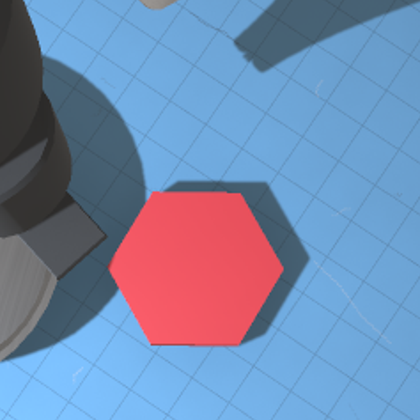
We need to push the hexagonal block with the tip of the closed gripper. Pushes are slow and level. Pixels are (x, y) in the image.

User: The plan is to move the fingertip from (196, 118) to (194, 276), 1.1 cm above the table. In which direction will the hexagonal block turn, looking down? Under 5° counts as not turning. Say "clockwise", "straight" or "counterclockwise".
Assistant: straight
